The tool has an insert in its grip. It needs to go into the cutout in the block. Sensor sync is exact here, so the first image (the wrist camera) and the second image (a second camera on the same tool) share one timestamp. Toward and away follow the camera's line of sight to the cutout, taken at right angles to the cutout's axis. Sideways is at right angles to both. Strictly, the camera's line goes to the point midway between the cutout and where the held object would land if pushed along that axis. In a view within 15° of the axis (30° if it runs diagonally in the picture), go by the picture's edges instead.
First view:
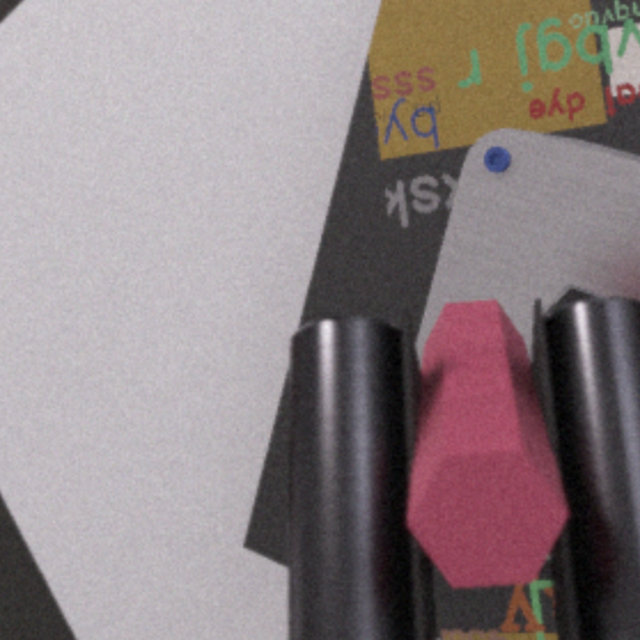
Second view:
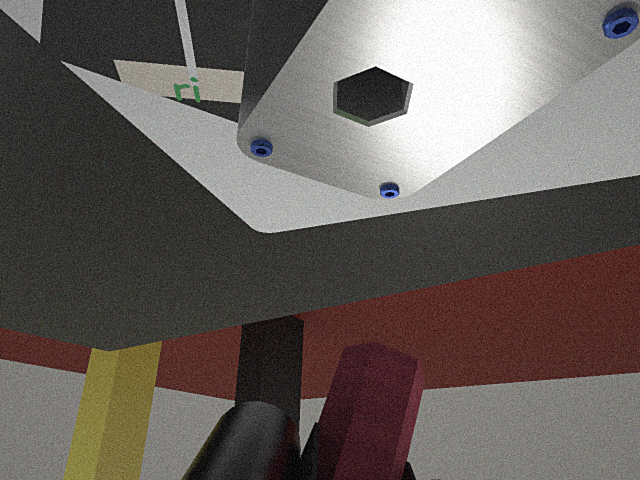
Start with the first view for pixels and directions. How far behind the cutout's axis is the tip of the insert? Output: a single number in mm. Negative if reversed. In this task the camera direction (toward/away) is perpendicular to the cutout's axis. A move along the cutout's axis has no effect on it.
0.6
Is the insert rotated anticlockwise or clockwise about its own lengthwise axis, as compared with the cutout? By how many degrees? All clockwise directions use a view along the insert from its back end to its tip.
Anticlockwise, 19 degrees
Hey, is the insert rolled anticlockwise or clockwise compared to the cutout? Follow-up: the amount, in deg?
Anticlockwise, 19 degrees
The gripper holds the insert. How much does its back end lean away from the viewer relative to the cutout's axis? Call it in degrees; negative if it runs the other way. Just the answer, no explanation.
-15
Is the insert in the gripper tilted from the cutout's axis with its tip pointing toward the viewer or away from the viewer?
Away
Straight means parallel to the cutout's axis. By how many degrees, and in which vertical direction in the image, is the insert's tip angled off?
16° up
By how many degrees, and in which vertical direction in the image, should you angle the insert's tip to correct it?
16° down
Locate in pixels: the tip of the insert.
(474, 344)
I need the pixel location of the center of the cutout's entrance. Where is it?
(580, 330)
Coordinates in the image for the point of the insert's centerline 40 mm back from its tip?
(484, 477)
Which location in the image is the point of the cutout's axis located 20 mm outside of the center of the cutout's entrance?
(545, 348)
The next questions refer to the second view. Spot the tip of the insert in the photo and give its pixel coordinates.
(384, 364)
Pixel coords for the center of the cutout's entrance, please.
(371, 98)
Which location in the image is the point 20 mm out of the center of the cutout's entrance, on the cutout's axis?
(373, 203)
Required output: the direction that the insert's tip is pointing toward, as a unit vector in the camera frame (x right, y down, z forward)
[0.33, -0.74, 0.58]
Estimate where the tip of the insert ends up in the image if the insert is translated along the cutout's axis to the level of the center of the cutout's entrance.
(378, 114)
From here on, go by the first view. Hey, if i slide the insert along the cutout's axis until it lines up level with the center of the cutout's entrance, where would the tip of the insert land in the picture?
(564, 307)
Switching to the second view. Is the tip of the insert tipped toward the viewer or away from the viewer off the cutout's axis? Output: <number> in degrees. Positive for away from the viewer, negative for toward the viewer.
15
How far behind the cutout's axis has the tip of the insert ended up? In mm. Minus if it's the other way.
4.2
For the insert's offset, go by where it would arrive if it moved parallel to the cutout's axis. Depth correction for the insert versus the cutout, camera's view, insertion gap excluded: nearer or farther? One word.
nearer
